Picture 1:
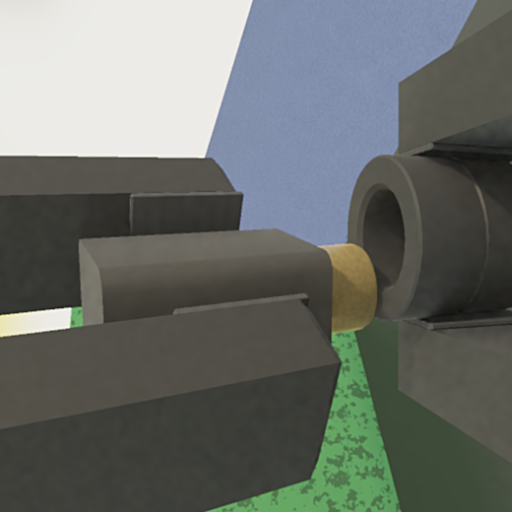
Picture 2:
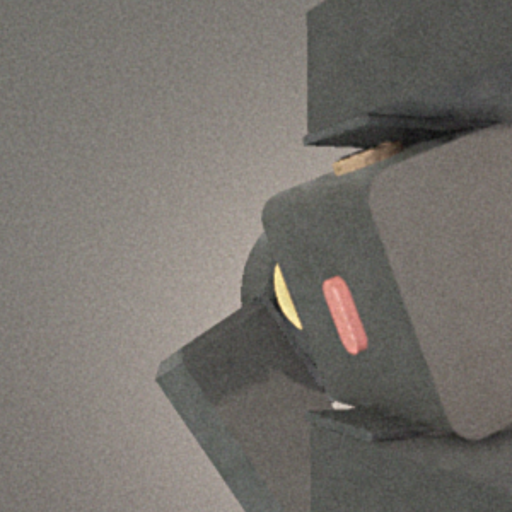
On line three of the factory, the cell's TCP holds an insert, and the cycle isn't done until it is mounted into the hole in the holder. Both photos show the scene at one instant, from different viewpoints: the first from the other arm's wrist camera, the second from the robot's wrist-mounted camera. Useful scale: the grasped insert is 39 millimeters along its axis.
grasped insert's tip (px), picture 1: [357, 286]
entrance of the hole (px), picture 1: [379, 238]
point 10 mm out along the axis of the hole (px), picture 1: [319, 239]
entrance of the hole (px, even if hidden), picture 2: [398, 283]
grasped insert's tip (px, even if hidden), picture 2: [330, 278]
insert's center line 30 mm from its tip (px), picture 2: [446, 277]
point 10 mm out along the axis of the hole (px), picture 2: [434, 277]
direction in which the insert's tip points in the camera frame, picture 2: [-0.41, 0.02, 0.91]
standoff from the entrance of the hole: 1.5 mm
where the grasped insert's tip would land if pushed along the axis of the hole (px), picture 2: [325, 279]
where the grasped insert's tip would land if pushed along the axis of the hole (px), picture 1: [365, 285]
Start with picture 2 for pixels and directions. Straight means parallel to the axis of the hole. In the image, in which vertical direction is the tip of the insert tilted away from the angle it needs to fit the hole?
Up
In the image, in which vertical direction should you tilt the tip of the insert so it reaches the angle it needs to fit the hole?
Down
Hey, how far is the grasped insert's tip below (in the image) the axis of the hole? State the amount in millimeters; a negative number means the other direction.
-2.2
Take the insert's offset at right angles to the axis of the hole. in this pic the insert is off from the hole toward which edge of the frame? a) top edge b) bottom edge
a
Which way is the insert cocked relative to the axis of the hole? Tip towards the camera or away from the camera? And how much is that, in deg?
away, 1°
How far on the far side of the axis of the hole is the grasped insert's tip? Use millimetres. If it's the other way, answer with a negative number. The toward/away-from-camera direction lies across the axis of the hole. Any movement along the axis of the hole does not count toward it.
-9.6
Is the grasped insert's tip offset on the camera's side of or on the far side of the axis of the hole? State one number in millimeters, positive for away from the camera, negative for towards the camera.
-9.6
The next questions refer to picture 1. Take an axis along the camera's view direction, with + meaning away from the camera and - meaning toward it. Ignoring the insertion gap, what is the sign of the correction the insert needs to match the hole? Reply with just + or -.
-
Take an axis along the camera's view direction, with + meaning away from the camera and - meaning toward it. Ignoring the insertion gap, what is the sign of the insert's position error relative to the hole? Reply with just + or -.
+
